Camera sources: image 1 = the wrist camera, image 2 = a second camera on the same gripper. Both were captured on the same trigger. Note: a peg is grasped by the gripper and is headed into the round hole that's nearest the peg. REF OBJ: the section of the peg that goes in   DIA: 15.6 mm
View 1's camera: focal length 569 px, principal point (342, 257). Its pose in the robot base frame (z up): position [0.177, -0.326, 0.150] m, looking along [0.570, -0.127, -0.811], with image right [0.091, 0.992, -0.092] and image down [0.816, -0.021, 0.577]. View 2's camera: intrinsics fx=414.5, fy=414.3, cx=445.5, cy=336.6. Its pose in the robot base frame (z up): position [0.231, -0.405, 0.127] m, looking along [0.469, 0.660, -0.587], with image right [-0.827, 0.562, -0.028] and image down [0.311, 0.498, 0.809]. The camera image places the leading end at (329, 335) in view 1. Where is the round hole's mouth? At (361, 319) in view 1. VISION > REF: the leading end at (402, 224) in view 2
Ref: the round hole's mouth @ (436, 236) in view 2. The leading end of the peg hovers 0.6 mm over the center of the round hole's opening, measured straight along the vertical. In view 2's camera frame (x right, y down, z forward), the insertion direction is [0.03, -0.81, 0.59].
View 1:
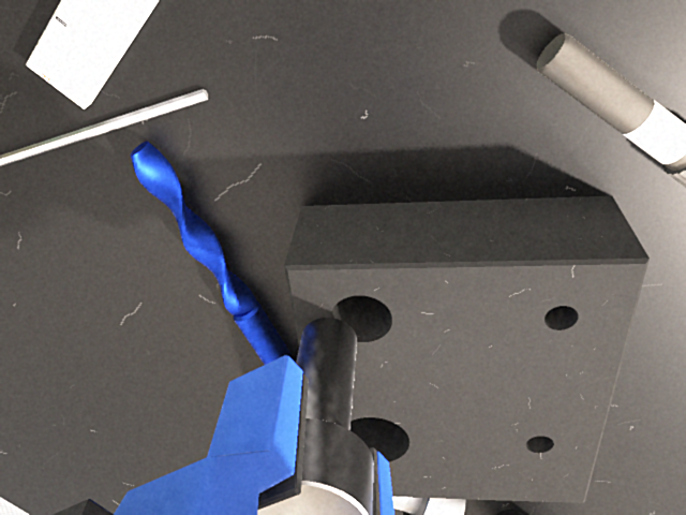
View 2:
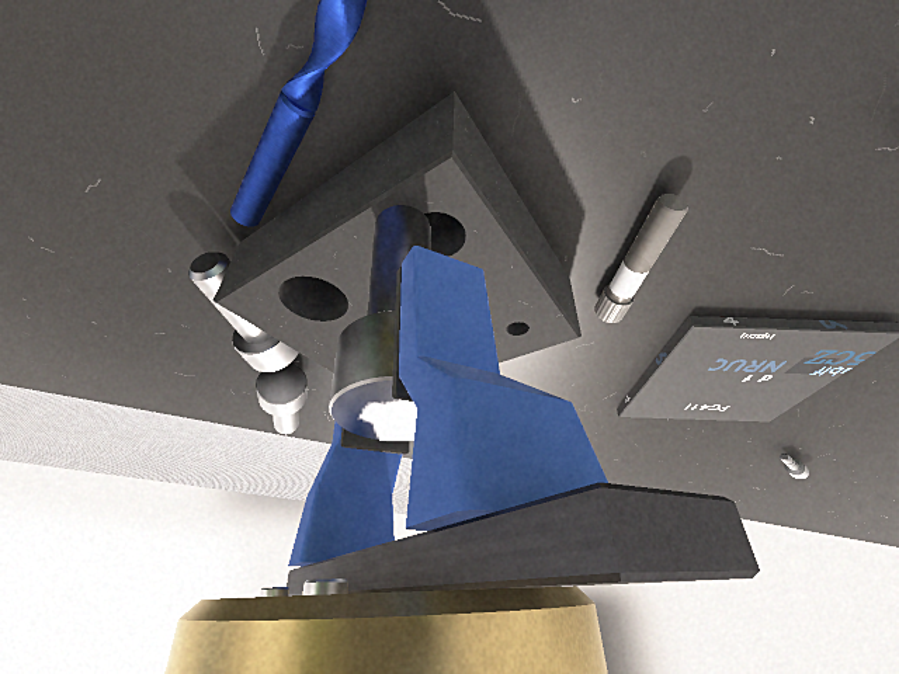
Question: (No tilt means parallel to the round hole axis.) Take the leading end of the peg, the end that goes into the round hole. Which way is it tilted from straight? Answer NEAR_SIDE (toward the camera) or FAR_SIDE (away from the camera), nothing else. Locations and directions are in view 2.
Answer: FAR_SIDE
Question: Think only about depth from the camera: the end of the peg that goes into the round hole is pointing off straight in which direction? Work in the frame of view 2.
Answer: Away from the camera
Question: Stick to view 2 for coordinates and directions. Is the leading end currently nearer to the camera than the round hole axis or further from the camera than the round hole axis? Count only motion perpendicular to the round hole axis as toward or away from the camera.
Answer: Nearer
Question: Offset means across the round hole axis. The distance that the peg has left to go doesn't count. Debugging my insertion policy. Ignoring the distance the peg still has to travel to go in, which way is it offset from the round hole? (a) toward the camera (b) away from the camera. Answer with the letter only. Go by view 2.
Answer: a
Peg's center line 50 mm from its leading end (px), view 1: (308, 486)
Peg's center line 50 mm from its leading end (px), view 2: (399, 373)
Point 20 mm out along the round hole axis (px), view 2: (433, 286)
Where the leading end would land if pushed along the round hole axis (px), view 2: (402, 222)
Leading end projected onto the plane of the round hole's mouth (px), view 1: (330, 333)
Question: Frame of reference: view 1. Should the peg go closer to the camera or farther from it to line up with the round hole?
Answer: Closer
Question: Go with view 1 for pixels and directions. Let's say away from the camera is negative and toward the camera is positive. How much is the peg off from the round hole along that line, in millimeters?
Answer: -6.9 mm
